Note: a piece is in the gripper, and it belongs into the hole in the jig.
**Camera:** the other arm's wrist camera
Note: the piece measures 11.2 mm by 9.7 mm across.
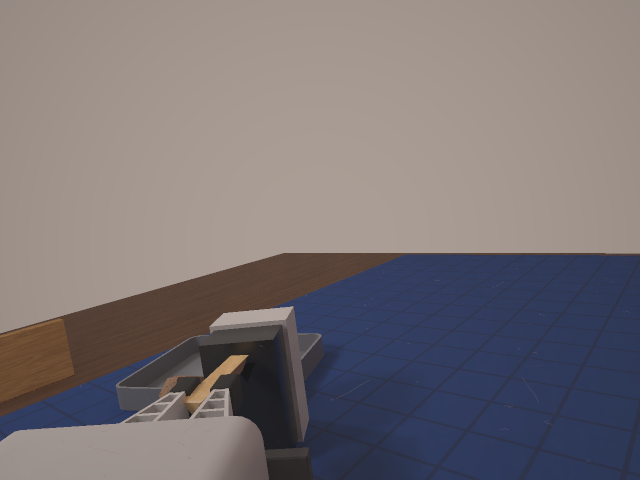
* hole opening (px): (245, 369)
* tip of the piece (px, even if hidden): (241, 360)
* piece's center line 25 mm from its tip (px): (222, 378)
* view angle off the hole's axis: 28.0 deg
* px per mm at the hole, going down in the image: 1.6
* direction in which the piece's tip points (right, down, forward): [0.24, -0.16, 0.96]
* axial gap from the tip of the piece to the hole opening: 1.8 mm
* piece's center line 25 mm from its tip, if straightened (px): (228, 378)
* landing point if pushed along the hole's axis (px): (242, 358)

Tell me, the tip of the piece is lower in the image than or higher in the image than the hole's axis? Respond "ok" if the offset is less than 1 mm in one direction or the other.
higher

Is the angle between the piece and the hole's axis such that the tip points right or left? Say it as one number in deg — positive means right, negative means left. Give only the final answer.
+7.9

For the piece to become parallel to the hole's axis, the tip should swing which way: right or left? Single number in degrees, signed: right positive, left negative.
-7.9

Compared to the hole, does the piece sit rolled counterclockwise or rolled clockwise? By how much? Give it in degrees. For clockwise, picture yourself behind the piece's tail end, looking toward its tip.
0.0 deg
